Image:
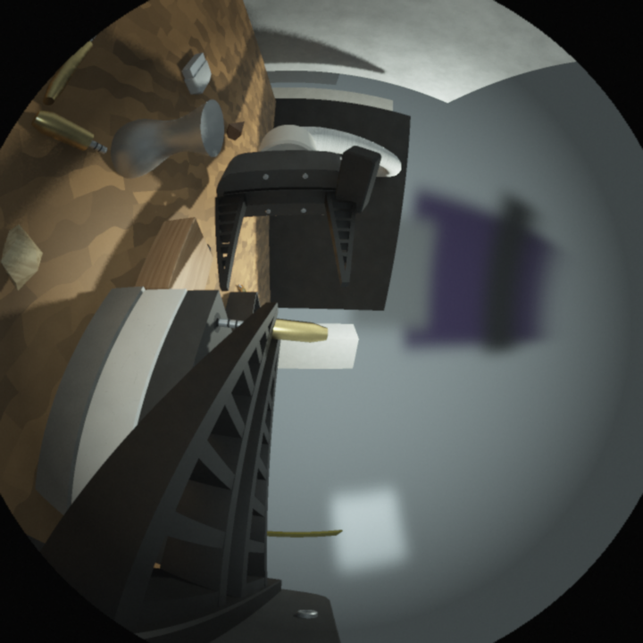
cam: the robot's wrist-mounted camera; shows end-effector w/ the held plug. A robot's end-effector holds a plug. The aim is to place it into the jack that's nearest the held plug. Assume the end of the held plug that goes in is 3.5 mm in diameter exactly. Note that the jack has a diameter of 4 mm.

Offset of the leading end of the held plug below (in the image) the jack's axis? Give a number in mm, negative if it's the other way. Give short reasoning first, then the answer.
Tip at (218, 322), jack at (217, 322)
Gap along the axis ≈ 0.3 mm
Pushed straight in, it lands at (217, 322)
Its miss has a component of 0.4 px up in the image
Scale that way ≈ 2.33 px/mm
Offset = 0.4 / 2.33 = 0.2 mm
Final answer: -0.2

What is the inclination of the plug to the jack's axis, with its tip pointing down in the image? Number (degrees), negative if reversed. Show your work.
Tip at (218, 322)
30 mm back along its center line: (286, 329)
If it were straight, that would be at (287, 323)
The difference has a component of 6.4 px down in the image
At about 2.36 px/mm, that's 6.4 / 2.36 = 2.7 mm
Its back end leans asin(2.7 / 30) = 5° that way, so its tip points up in the image
Final answer: -5

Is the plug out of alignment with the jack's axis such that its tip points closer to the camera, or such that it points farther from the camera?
Closer
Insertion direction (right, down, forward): [-1.00, -0.02, -0.10]
